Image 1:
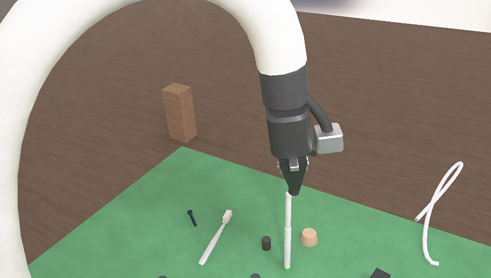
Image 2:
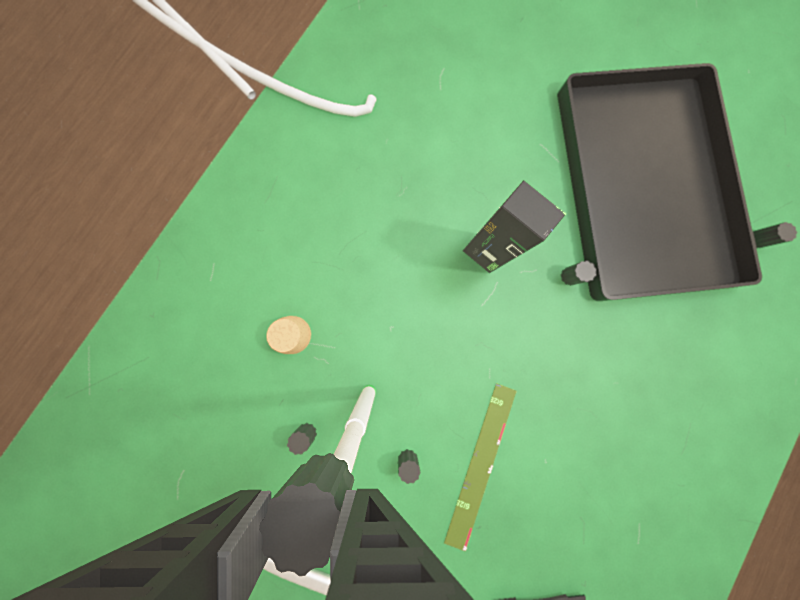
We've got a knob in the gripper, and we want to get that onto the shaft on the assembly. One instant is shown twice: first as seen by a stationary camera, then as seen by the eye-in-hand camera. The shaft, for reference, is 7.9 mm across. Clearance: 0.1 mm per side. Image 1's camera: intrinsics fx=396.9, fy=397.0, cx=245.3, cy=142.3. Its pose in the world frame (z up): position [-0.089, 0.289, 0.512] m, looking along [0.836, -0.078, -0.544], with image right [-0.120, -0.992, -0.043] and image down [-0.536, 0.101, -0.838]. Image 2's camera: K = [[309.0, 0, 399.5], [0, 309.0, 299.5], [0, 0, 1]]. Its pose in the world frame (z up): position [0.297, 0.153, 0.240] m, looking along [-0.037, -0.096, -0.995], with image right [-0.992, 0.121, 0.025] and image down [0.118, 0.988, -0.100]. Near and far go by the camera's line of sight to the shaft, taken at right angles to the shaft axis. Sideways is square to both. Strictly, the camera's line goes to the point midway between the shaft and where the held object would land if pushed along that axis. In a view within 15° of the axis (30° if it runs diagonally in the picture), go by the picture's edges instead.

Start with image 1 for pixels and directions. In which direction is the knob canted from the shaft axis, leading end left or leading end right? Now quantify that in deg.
6.2° left

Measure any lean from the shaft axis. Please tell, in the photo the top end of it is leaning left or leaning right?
right
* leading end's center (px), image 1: [293, 192]
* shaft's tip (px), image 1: [288, 193]
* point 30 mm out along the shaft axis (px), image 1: [289, 175]
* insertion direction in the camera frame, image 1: [0.04, 0.84, 0.54]
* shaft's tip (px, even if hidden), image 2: [323, 512]
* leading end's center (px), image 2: [323, 486]
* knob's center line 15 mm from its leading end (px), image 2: [308, 514]
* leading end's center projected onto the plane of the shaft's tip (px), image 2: [324, 484]
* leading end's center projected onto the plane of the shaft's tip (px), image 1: [293, 192]
